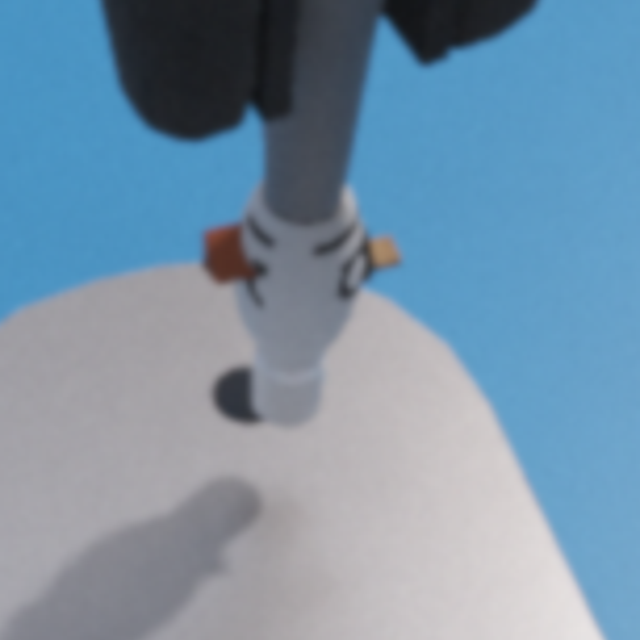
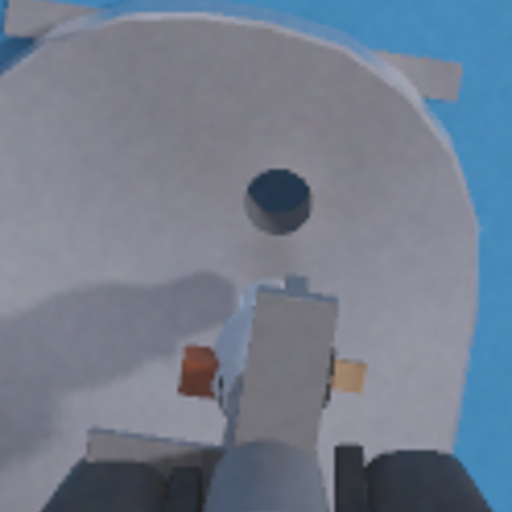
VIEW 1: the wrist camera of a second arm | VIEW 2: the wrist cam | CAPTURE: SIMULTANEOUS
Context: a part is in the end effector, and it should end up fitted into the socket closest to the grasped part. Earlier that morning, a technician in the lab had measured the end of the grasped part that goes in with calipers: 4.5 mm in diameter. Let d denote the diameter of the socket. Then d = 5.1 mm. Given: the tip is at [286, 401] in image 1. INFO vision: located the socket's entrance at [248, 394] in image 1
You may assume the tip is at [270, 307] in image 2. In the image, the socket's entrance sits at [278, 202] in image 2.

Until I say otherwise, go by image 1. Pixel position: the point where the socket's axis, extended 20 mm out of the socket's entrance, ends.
[258, 197]

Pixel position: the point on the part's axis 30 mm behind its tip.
[315, 59]

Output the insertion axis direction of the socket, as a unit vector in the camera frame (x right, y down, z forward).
[-0.04, 0.53, 0.85]

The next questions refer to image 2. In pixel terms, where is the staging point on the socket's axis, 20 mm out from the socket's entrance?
[276, 278]

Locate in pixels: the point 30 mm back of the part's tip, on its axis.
[268, 458]

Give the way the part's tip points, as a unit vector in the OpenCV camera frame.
[0.00, -0.16, 0.99]

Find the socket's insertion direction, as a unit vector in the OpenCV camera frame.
[0.00, -0.16, 0.99]

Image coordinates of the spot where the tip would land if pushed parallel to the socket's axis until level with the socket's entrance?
[271, 280]

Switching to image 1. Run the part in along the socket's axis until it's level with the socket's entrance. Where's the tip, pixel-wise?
[281, 461]

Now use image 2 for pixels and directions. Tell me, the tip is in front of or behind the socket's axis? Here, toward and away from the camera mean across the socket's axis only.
behind

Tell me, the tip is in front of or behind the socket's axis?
behind
